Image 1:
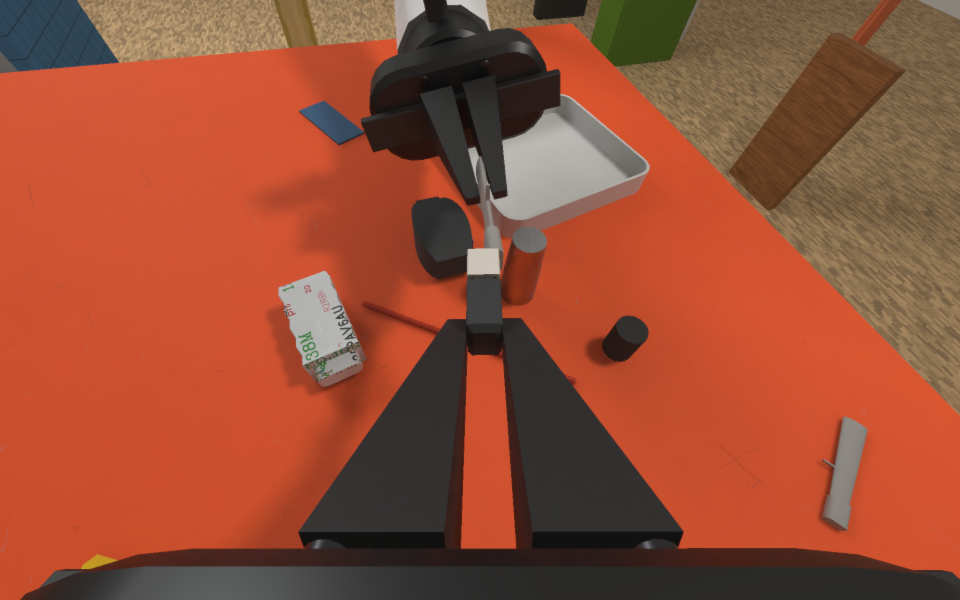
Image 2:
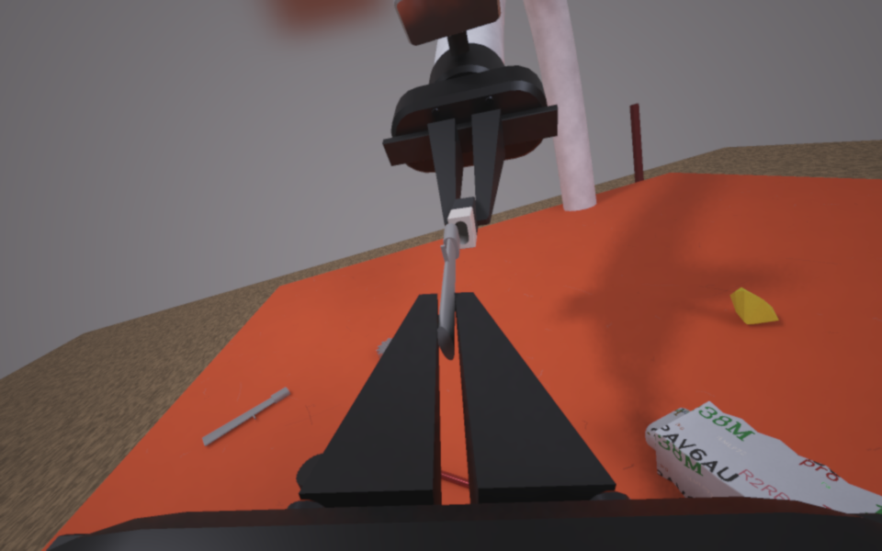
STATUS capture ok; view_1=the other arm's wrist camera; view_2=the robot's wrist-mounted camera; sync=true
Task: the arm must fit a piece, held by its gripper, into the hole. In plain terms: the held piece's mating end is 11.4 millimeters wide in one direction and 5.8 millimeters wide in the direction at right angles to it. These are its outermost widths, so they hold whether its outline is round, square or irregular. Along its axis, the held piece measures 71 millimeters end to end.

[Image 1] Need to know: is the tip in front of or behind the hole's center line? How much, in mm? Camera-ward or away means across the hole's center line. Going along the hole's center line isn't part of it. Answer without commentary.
in front, 0.4 mm
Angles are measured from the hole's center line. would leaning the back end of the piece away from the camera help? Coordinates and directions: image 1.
no
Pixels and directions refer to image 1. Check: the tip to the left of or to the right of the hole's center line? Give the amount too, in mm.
right, 4.3 mm
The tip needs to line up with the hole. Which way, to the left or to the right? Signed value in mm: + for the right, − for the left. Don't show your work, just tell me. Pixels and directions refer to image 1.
-4.3
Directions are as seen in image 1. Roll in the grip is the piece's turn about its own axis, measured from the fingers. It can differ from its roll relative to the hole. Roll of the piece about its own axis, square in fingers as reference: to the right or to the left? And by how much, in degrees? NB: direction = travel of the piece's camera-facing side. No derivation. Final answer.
right, 11°
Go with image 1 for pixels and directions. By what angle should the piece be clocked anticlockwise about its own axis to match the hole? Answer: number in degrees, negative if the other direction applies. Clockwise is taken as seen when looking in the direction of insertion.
-2
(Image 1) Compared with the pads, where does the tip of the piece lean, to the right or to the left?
left
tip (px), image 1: (495, 261)
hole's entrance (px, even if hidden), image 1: (483, 264)
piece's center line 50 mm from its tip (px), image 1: (483, 191)
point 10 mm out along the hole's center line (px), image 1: (482, 244)
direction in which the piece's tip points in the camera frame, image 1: [0.06, 0.70, -0.71]
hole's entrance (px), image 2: (461, 233)
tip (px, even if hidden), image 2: (452, 233)
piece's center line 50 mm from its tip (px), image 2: (448, 300)
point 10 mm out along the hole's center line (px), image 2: (459, 241)
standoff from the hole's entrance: 0.9 mm
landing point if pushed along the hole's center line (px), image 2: (452, 233)
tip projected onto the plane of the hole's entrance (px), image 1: (495, 263)
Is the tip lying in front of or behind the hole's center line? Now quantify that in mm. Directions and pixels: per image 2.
behind, 1.3 mm
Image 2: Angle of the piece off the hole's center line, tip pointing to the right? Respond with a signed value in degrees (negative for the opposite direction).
-6
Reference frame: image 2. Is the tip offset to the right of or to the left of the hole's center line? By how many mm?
left, 4.1 mm
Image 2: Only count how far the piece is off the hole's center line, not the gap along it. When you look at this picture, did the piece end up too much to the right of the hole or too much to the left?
left
